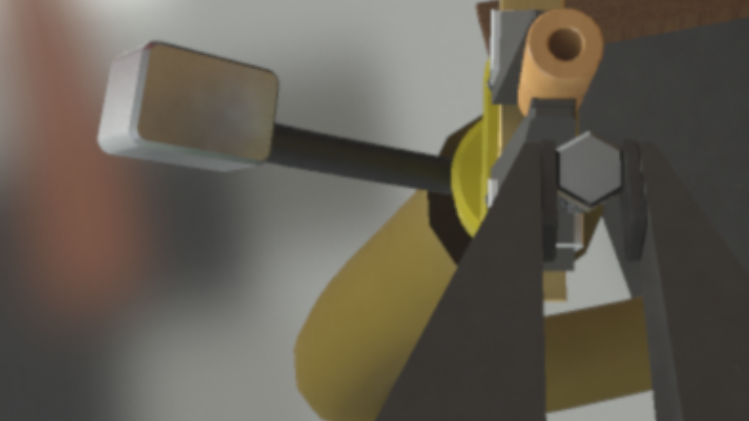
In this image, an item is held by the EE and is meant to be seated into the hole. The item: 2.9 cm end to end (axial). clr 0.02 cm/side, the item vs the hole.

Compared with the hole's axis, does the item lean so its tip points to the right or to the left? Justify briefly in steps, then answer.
Tip at [575, 197]
20 mm back along its center line: [585, 178]
If it were straight, that would be at [590, 178]
The difference has a component of 5.7 px to the left
At about 6.75 px/mm, that's 5.7 / 6.75 = 0.8 mm
Its tail end leans asin(0.8 / 20) = 2° that way, so its tip points to the right
=> right
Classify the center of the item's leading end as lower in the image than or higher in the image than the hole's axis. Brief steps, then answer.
Tip at [575, 197], hole at [565, 43]
Gap along the axis ≈ 3.8 mm
Pushed straight in, it lands at [573, 199]
Its miss has a component of 156.2 px toward the bottom of the picture
Scale that way ≈ 5.42 px/mm
Offset = 156.2 / 5.42 = 28.8 mm
=> lower
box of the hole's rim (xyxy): [548, 27, 582, 59]
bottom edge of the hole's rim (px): [565, 60]
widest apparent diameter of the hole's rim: 34 px
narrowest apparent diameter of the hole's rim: 32 px
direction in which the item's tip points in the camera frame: [-0.04, 0.27, 0.96]
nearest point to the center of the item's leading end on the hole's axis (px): [567, 36]
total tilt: 2°
